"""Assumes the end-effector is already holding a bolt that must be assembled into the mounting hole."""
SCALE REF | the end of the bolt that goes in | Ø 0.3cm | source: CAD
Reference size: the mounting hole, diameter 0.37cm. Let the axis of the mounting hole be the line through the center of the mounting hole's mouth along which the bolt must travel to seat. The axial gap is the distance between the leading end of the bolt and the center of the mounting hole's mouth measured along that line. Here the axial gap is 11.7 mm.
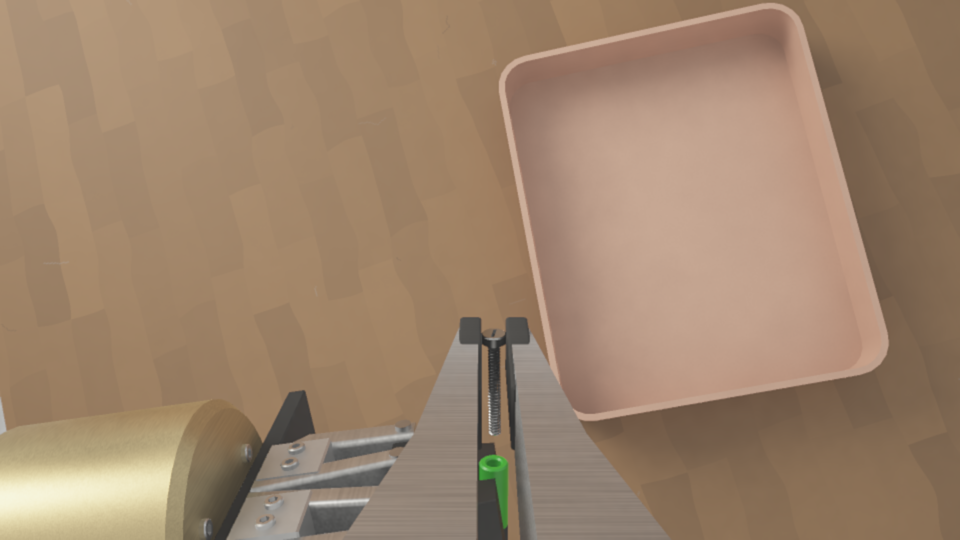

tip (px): [495, 432]
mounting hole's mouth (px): [493, 462]
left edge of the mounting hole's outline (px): [486, 462]
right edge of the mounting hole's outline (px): [501, 462]
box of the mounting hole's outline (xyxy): [486, 458, 501, 466]
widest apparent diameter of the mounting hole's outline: 15 px
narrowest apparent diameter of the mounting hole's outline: 8 px
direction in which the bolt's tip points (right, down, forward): [0.02, 0.93, 0.37]
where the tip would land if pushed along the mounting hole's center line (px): [495, 475]
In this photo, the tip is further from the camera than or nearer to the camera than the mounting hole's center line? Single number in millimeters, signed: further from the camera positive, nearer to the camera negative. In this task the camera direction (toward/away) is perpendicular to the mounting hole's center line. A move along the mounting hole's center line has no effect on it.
-6
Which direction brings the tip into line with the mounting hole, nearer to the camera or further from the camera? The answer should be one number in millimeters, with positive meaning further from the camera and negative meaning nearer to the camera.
6
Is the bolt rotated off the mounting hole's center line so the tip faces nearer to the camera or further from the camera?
further
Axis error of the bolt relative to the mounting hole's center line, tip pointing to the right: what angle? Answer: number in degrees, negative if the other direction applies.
1
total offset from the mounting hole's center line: 6 mm
